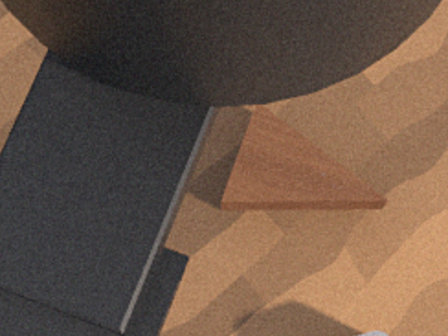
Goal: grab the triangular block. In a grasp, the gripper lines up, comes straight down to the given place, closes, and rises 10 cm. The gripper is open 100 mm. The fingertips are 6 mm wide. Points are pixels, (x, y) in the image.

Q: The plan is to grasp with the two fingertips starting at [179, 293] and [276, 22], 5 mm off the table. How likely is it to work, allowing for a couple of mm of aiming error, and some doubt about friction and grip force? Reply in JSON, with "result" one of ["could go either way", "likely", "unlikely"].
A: {"result": "could go either way"}
